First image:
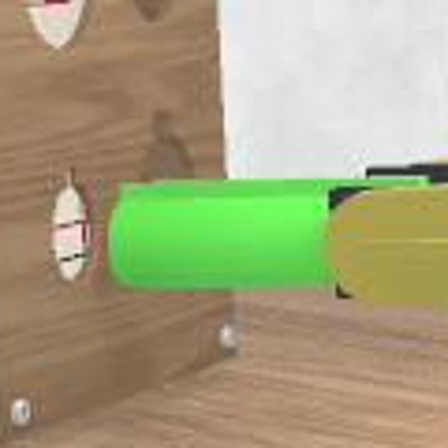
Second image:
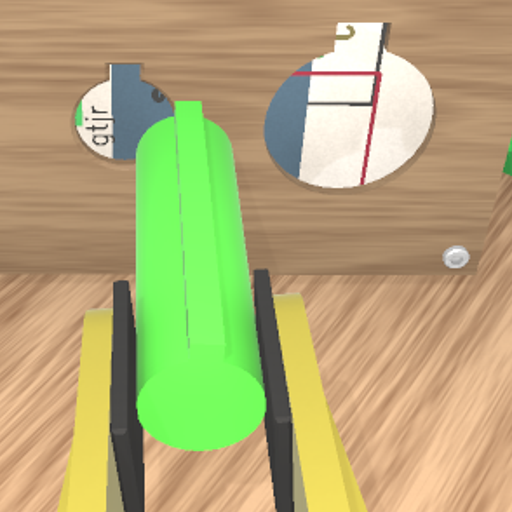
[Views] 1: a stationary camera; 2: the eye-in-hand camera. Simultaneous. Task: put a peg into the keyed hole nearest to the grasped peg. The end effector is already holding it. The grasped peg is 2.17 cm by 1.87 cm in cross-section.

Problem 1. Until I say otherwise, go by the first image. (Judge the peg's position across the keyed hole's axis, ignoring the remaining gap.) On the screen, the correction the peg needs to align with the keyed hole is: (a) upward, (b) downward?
(a) upward

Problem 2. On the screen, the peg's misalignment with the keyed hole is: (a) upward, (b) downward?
(b) downward

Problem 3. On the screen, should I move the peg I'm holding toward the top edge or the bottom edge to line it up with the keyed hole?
top

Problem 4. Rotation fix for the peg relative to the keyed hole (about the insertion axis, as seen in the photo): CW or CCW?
CCW

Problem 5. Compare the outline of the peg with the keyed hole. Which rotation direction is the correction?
Counterclockwise

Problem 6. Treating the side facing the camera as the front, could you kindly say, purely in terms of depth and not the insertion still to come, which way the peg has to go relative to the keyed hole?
Toward the front

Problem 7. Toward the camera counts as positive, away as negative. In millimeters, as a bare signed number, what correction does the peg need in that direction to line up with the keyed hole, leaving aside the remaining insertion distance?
11.8
